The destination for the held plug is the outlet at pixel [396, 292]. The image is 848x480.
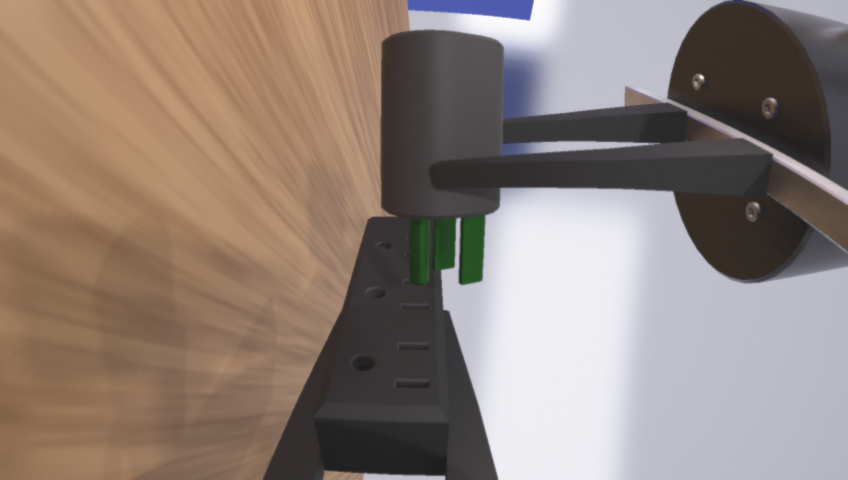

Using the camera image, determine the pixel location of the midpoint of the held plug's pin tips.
[439, 279]
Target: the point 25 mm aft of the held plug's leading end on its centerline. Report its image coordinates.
[441, 179]
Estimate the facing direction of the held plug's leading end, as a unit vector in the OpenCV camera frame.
[-0.01, 0.97, 0.24]
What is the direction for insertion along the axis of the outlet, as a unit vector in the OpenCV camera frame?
[-0.02, 0.90, 0.43]
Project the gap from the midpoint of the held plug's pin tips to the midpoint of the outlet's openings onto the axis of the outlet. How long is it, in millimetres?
9.0 mm
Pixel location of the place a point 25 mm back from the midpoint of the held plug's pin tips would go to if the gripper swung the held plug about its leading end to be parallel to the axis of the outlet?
[443, 184]
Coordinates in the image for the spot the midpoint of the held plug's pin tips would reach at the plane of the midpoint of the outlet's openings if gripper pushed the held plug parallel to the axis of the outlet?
[438, 308]
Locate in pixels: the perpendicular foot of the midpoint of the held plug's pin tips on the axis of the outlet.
[396, 264]
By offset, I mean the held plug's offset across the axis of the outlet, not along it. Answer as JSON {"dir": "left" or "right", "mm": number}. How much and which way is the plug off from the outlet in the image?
{"dir": "right", "mm": 11.2}
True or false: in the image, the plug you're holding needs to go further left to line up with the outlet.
True
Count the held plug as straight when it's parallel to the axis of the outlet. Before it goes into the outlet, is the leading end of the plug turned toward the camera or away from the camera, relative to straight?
toward
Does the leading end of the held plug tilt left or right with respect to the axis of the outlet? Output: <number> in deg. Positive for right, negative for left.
1
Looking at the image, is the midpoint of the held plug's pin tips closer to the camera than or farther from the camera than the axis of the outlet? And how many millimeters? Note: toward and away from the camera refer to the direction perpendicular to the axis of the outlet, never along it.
7.2 mm closer
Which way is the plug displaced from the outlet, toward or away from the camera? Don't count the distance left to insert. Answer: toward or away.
toward
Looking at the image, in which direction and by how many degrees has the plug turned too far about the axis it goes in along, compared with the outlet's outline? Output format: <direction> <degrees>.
counterclockwise 29
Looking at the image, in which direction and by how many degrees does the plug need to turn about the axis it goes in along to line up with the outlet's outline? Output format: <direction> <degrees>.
clockwise 29
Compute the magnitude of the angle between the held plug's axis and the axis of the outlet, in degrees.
11
